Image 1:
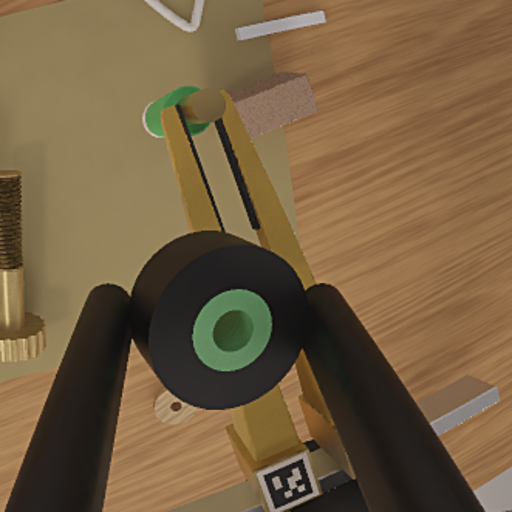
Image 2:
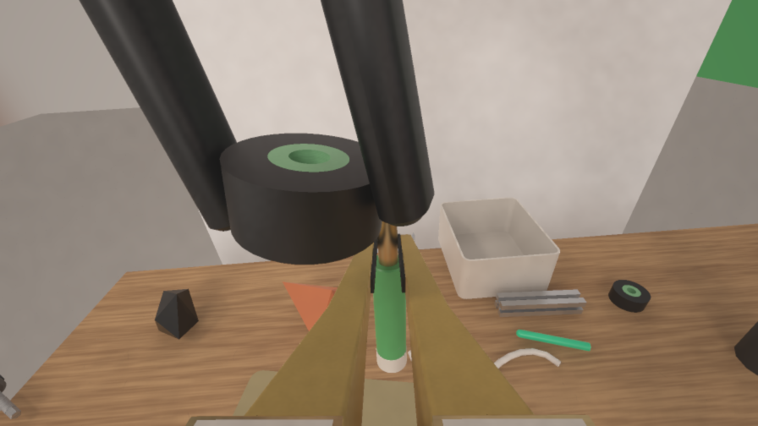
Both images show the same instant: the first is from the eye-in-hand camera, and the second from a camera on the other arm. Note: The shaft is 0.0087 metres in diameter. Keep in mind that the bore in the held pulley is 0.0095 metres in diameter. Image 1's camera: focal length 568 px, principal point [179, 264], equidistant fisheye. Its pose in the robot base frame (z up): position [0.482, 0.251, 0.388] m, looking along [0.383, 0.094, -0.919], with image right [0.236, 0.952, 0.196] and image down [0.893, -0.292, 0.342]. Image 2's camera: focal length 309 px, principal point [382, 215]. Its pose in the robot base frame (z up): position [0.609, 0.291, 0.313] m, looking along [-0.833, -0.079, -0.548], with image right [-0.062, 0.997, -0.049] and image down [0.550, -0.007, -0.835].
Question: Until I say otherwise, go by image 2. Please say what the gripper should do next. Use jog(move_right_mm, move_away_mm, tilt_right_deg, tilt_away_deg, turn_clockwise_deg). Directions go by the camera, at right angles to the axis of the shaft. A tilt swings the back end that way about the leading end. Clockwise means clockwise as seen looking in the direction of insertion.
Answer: jog(24.5, 41.8, -8, 6, 0)
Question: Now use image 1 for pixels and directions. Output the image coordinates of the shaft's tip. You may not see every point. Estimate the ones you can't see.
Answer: [209, 105]
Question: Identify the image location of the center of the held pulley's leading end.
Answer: [203, 306]
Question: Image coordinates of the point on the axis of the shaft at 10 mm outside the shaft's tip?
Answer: [218, 102]
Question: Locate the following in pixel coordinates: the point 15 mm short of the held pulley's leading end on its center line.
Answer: [228, 327]
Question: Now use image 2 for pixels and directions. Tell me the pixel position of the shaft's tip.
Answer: [386, 202]
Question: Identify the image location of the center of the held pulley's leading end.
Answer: [309, 220]
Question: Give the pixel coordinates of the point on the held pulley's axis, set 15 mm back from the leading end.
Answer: [309, 166]
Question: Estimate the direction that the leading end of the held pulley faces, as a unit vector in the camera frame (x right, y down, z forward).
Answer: [-0.11, 0.86, 0.49]
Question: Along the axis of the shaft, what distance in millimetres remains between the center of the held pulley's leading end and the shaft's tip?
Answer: 14.1 mm
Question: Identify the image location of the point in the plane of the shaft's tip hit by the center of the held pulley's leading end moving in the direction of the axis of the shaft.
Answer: [316, 266]
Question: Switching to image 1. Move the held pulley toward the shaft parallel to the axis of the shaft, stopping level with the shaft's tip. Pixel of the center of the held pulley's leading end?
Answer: [192, 291]
